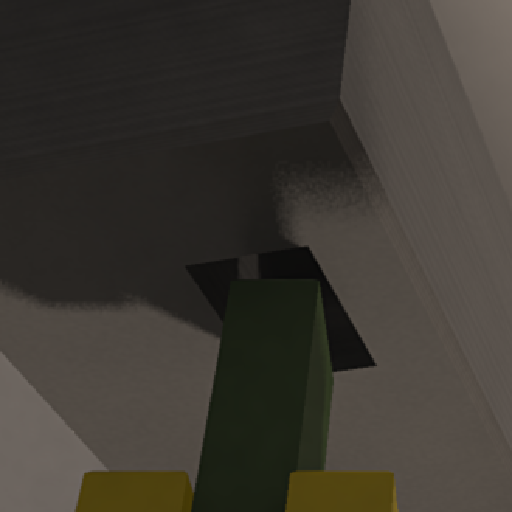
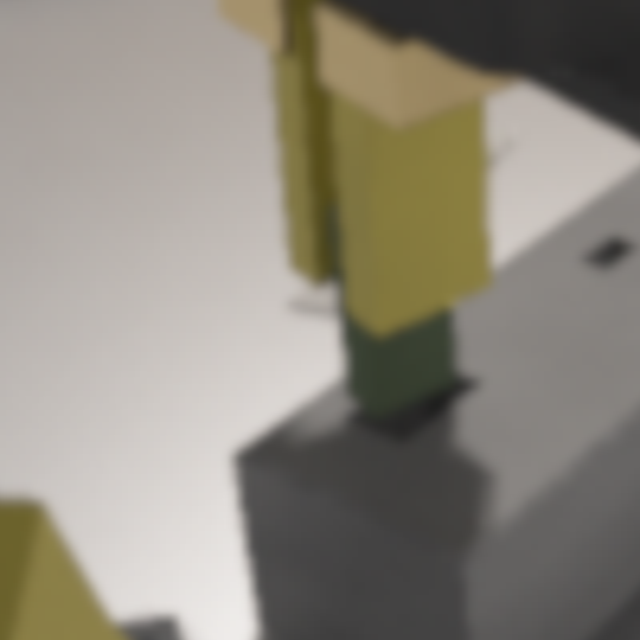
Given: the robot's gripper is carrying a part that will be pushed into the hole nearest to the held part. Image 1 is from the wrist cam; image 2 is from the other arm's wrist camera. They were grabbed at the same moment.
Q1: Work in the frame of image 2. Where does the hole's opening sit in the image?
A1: x=413, y=399

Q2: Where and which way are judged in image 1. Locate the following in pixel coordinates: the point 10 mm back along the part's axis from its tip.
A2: x=273, y=417

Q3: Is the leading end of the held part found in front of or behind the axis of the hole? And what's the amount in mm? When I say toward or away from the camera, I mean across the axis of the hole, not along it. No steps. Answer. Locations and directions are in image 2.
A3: 1 mm in front

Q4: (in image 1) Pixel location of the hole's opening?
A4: x=284, y=318

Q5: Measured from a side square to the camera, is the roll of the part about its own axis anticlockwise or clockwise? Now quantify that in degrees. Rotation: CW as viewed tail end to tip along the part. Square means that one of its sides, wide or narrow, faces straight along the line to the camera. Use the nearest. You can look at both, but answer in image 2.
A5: 33° anticlockwise

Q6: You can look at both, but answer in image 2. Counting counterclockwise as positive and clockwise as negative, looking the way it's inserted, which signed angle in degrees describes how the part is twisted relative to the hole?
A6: -15°

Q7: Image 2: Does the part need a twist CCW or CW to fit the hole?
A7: It needs a 15° twist CCW.

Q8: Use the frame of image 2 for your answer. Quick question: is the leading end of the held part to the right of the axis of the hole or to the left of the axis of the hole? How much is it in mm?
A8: 2 mm left

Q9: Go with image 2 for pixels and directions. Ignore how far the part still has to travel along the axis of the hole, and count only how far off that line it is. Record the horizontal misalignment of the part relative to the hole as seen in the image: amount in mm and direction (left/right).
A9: 2 mm left

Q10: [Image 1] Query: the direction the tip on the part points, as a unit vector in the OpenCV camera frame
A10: [0.00, -0.70, 0.72]

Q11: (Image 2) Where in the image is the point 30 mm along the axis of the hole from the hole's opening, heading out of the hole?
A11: x=403, y=237

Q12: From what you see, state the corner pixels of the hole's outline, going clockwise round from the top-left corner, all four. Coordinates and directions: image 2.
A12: x=342, y=416, x=424, y=357, x=483, y=382, x=402, y=444

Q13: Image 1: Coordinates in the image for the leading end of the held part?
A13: x=285, y=325

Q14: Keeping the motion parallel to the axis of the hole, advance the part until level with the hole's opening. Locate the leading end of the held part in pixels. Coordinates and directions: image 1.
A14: x=287, y=308

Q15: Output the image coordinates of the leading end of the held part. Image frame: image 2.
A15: x=402, y=391

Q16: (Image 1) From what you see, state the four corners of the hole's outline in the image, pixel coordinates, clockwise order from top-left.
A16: x=184, y=266, x=308, y=245, x=377, y=366, x=264, y=382

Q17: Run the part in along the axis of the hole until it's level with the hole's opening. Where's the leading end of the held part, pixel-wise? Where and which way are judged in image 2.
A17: x=403, y=402

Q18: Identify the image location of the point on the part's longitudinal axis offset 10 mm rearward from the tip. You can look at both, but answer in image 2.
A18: x=398, y=339
